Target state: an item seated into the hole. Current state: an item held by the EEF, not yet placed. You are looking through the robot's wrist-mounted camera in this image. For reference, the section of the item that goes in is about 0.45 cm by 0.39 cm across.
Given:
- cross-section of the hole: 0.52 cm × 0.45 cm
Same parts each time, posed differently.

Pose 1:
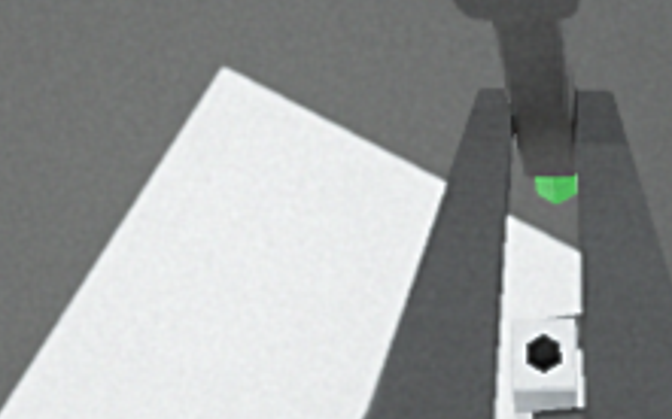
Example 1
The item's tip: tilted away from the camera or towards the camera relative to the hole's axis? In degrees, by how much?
0°
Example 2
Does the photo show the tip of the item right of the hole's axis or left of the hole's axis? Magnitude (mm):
right, 2.3 mm
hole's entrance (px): (543, 353)
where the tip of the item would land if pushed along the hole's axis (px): (560, 338)

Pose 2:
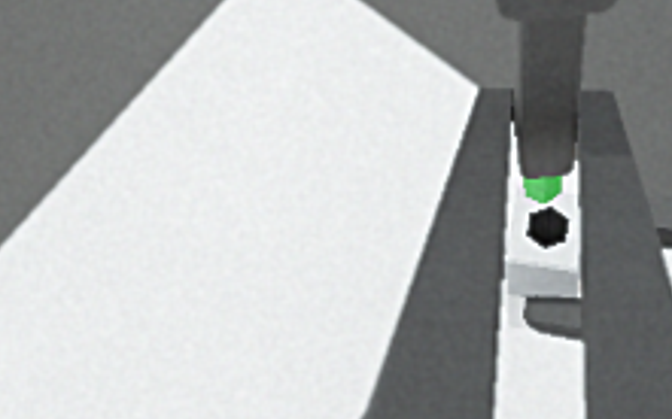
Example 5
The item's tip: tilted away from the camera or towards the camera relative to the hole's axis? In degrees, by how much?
0°
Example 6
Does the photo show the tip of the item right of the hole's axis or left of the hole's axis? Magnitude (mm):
left, 0.7 mm
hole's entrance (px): (547, 227)
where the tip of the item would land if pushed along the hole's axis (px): (541, 258)

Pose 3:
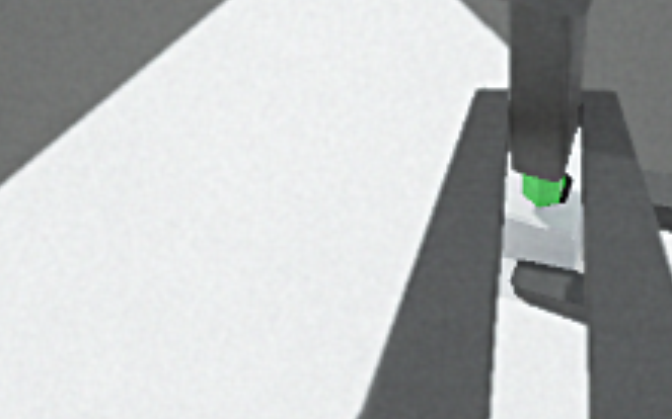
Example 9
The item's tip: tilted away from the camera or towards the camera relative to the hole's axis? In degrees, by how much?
0°
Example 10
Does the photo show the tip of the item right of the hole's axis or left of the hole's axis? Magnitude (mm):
left, 0.5 mm
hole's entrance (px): (548, 184)
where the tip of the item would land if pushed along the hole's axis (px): (542, 201)

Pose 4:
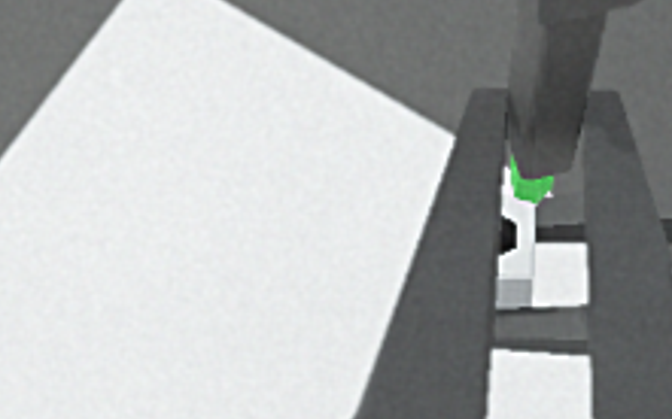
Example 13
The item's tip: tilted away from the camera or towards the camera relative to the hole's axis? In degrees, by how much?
0°
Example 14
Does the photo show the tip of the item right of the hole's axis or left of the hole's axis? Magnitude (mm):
right, 3.5 mm
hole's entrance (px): (495, 234)
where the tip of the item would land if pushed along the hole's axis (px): (527, 220)

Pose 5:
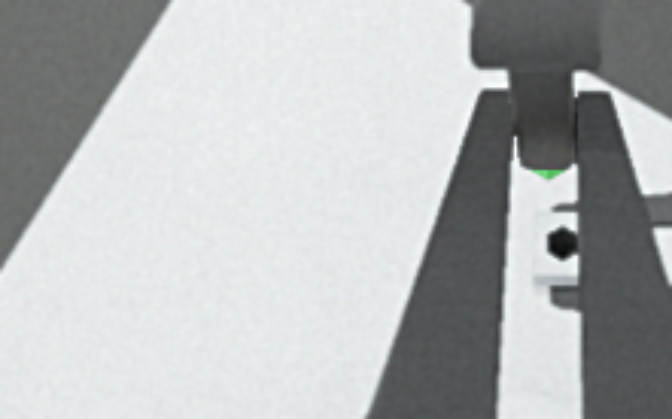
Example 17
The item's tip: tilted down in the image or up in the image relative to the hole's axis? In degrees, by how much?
down, 3°
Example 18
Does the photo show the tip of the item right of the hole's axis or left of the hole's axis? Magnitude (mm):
left, 2.5 mm
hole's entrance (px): (562, 243)
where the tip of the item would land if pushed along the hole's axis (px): (545, 253)

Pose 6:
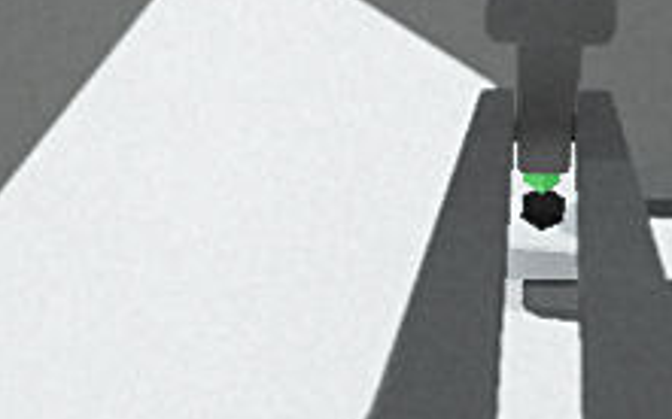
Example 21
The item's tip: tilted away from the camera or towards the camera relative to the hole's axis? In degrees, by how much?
away, 3°
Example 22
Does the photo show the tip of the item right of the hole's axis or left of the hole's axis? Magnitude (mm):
left, 0.2 mm
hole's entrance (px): (543, 208)
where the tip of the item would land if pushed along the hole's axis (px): (541, 208)
